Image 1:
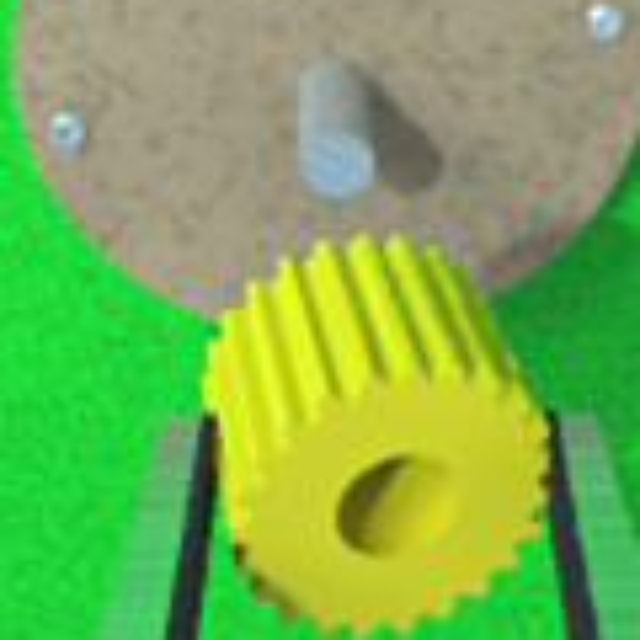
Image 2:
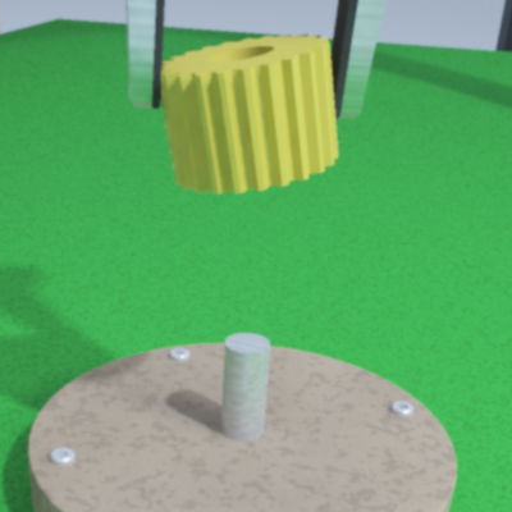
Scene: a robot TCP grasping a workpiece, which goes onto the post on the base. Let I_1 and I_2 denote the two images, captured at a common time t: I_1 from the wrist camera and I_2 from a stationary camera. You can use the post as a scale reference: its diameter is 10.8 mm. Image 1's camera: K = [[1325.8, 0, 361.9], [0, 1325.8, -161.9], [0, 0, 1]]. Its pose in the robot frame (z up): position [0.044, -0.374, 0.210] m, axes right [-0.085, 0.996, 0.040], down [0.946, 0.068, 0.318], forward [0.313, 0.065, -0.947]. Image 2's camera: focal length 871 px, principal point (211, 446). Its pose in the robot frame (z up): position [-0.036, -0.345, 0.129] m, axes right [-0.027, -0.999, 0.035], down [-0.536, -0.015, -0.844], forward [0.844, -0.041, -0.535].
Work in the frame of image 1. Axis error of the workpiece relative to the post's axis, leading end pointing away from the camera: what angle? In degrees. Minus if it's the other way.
-1

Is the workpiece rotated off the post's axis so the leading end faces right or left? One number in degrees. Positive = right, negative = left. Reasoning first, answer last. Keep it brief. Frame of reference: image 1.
Leading end at (349, 359)
20 mm back along its center line: (392, 488)
If it were straight, that would be at (355, 491)
The difference has a component of 36.7 px right
At about 9.55 px/mm, that's 36.7 / 9.55 = 3.8 mm
Its rear end leans asin(3.8 / 20) = 11° that way, so its leading end points left
Answer: -11
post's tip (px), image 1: (337, 165)
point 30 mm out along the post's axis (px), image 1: (342, 295)
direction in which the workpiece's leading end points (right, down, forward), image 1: [-0.23, -0.32, 0.92]
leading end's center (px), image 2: (255, 166)
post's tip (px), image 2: (247, 342)
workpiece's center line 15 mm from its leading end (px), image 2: (246, 92)
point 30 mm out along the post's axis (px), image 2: (255, 219)
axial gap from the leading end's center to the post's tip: 41.4 mm
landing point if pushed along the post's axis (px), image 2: (245, 342)
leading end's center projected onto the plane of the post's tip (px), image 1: (341, 166)

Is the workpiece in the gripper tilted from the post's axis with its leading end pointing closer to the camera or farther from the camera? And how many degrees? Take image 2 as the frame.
1° farther

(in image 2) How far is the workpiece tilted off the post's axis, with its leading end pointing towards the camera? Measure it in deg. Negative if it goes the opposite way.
-1
